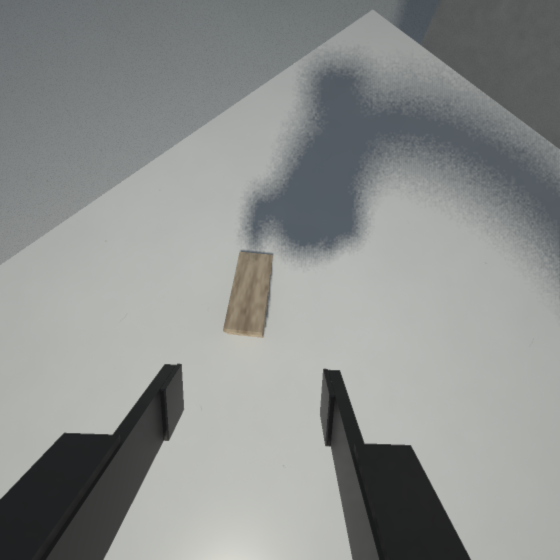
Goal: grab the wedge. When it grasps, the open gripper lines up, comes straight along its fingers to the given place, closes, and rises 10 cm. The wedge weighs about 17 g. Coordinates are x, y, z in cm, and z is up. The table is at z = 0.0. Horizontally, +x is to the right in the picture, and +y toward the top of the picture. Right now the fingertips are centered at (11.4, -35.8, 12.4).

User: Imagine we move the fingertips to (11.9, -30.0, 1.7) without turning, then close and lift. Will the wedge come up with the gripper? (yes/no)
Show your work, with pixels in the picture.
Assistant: Open fingertips: (238, 298) and (306, 300)
Their height above the table: 1.7 cm
Way in: a finger hits the wedge at (234, 314).
Answer: no

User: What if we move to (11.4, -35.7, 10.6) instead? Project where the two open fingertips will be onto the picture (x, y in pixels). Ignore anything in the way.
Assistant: (196, 380) and (316, 384)

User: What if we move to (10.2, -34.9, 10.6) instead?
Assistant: (170, 363) and (288, 367)

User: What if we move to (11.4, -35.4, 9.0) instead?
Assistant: (204, 372) and (311, 376)

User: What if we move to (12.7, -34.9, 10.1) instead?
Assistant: (227, 362) and (341, 366)
